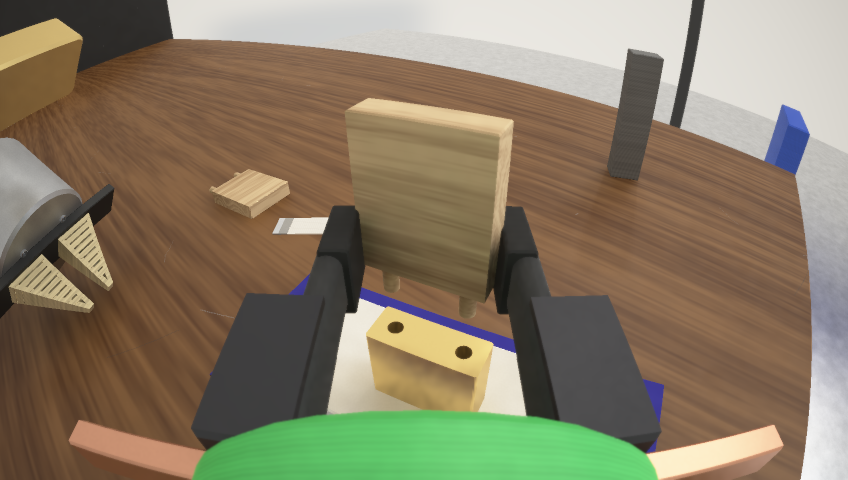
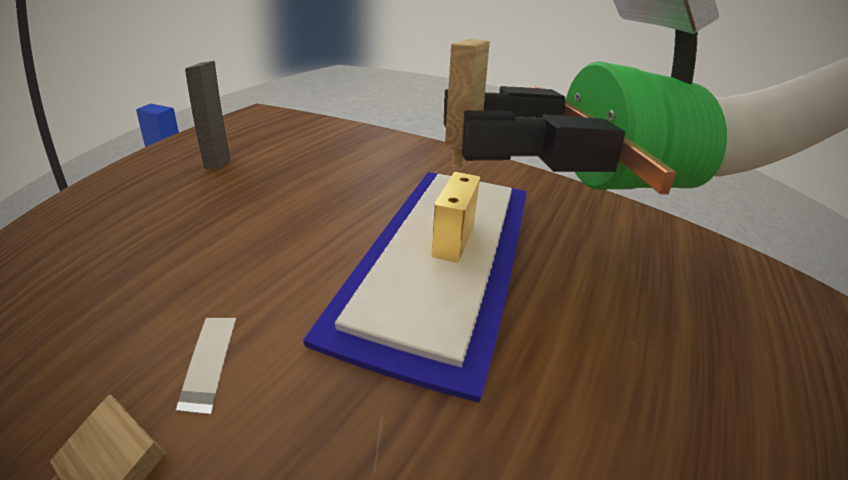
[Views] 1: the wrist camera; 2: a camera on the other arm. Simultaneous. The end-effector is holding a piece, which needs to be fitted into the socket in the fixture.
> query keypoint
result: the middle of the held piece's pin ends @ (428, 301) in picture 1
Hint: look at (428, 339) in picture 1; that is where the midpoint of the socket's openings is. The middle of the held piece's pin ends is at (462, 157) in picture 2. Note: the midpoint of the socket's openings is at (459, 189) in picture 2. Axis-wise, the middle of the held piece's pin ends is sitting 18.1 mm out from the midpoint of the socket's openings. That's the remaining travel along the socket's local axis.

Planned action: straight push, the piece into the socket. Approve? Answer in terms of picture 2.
Yes. It's lined up and straight, so slide it straight in.
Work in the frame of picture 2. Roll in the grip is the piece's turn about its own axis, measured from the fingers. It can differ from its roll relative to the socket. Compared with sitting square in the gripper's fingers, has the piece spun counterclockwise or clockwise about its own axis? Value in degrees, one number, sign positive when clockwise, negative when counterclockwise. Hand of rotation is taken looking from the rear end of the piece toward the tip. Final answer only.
+26
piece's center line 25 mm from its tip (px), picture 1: (427, 231)
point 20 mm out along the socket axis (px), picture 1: (428, 295)
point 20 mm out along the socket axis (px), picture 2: (462, 153)
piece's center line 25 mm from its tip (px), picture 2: (467, 108)
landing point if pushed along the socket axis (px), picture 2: (459, 189)
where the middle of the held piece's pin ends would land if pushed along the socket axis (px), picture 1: (428, 340)
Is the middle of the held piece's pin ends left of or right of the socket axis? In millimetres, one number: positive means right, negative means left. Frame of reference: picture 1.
0.0
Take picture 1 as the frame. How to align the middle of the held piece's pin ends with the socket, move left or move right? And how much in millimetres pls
0.0 mm
